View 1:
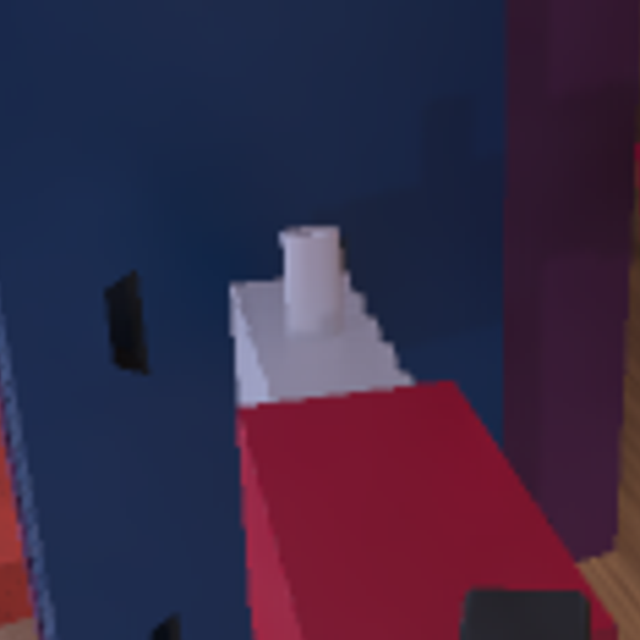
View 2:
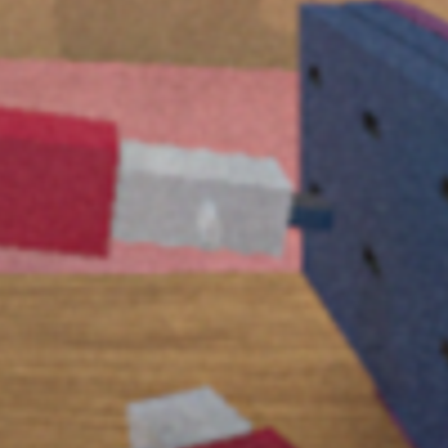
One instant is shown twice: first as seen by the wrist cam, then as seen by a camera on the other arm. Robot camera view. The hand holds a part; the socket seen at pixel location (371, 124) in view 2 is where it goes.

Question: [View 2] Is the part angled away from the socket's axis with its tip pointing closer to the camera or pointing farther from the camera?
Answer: Farther

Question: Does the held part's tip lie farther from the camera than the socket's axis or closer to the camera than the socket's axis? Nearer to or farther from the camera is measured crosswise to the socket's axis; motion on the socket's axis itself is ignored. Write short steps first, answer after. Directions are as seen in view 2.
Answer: View 2: tip at [326, 211], socket at [371, 124]
View 1: tip at [281, 331], socket at [126, 326]
Let g be the gap along the axis, d the offset away from view 2's camera, and s the offset downward in view 2
s ≈ 14.7 mm
In view 2 it looks 8.7 mm out along the axis: 0.97 g + 0.25 d - 0.01 s = 8.7
In view 1 it looks 9.6 mm out along the axis: 0.4 g + 0.91 d + 0.14 s = 9.6
Solving: g = 7.9 mm, d = 4.8 mm
So: Farther

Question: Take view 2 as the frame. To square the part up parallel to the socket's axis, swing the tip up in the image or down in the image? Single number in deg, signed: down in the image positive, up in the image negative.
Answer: -10
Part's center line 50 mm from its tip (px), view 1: [383, 582]
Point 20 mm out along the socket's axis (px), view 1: [172, 394]
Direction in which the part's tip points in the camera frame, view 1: [-0.34, -0.38, 0.86]
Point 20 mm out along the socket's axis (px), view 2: [257, 130]
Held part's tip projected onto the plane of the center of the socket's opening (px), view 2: [370, 208]
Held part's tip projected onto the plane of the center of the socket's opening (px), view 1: [259, 309]

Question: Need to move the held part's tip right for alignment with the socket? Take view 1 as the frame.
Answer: No

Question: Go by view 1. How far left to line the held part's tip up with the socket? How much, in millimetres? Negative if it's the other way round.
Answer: 15.4
